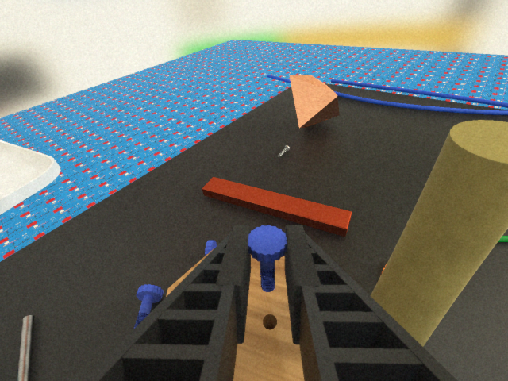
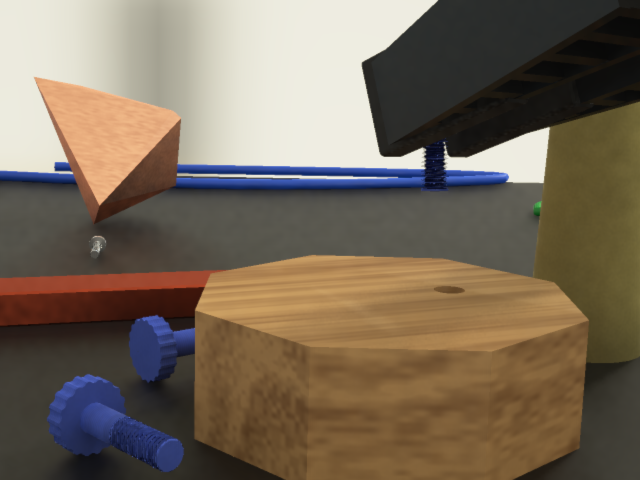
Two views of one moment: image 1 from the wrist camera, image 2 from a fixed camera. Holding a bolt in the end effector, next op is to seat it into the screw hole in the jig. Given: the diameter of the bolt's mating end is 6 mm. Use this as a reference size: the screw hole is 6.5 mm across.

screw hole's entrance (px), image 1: [269, 321]
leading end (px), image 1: [268, 286]
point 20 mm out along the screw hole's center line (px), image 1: [266, 300]
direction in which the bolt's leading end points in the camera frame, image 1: [0.04, 0.83, 0.55]
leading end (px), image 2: [434, 190]
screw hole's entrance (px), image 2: [449, 289]
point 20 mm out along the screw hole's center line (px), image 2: [454, 195]
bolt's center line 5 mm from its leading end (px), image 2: [434, 166]
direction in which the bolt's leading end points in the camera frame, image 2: [0.00, 1.00, 0.07]
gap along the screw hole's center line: 20 mm
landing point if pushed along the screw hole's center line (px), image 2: [430, 283]
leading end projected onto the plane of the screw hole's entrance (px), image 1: [271, 307]

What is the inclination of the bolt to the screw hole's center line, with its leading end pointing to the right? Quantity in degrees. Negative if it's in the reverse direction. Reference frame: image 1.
-4

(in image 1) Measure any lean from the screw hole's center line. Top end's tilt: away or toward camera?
away

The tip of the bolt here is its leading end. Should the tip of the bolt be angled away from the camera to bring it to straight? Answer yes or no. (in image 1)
yes

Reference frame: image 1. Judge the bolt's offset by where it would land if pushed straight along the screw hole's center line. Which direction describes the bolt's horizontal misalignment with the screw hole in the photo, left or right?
Right

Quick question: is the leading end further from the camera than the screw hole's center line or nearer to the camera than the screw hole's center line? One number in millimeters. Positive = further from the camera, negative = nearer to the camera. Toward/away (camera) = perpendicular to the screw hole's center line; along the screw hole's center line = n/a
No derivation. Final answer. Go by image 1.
6

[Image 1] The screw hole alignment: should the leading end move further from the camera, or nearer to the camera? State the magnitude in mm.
nearer, 6 mm

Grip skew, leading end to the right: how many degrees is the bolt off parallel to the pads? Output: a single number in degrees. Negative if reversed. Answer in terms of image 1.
0
